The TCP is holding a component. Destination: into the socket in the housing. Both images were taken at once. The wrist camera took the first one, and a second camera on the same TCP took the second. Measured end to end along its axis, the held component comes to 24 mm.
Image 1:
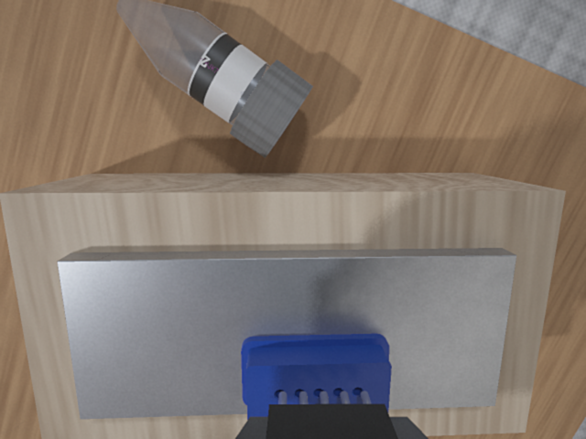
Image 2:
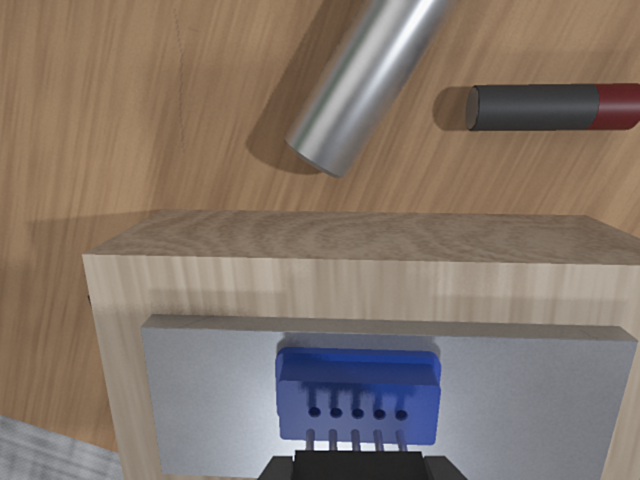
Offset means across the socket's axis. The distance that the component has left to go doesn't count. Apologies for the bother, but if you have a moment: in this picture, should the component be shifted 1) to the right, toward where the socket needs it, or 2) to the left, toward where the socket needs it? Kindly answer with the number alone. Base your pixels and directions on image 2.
1
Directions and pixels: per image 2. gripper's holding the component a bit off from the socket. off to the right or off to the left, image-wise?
to the left
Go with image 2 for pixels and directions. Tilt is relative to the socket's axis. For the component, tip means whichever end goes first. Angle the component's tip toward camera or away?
away
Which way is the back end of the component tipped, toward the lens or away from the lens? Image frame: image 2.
Away from the lens
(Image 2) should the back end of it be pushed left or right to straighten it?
left
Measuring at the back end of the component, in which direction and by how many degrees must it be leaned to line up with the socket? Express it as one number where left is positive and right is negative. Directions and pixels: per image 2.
+2°
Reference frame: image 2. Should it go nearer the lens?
Yes
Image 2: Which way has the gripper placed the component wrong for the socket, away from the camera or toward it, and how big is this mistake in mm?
Away from the camera, 2.2 mm.
